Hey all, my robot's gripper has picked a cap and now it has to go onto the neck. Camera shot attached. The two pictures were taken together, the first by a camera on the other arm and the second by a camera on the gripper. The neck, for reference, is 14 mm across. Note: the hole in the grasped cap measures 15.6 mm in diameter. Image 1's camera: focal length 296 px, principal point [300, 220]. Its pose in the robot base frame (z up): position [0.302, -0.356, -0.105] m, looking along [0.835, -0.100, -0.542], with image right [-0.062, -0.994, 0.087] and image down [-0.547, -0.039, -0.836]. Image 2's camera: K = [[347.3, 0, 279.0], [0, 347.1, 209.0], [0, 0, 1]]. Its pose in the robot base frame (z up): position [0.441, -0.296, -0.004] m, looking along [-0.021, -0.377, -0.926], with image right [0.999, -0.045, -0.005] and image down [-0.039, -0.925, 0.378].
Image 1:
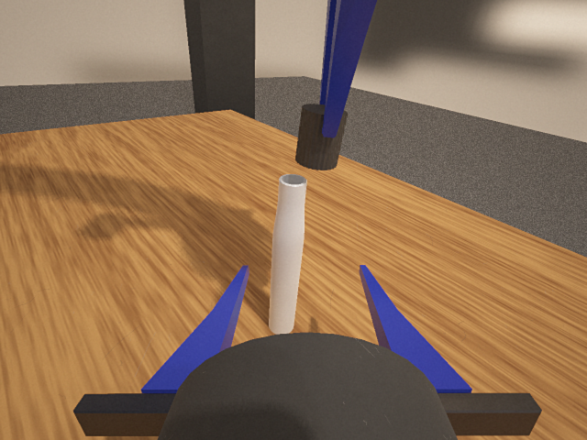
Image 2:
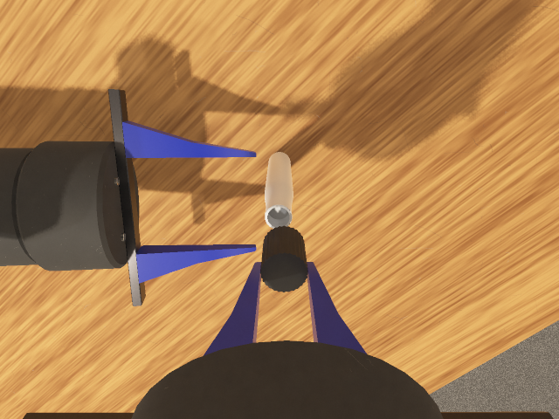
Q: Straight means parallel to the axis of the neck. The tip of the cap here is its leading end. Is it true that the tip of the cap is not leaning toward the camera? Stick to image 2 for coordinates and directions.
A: No
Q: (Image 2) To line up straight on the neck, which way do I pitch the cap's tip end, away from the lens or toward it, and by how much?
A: Away from the lens, 2°
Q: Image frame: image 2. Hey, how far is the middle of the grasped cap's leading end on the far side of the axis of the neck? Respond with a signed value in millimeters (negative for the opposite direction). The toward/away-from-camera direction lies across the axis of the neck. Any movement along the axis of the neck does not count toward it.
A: +11
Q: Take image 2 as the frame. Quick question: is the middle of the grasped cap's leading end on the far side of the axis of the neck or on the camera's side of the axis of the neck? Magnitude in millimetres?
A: Far side, 11 mm
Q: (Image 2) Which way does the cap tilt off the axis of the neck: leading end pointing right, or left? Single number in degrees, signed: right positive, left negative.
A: 0
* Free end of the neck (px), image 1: [293, 179]
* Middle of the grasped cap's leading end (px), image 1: [316, 161]
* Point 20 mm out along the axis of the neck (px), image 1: [296, 140]
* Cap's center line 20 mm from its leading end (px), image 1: [323, 120]
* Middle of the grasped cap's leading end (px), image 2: [283, 244]
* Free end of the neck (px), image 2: [278, 217]
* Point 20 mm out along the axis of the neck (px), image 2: [278, 234]
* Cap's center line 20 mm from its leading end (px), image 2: [284, 266]
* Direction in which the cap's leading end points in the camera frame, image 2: [0.00, -0.42, 0.91]
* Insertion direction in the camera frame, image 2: [0.00, -0.38, 0.93]
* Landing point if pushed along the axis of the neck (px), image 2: [283, 236]
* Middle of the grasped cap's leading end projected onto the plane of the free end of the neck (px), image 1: [313, 178]
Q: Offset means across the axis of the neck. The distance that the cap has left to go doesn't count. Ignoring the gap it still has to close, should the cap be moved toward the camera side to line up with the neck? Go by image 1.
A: Yes
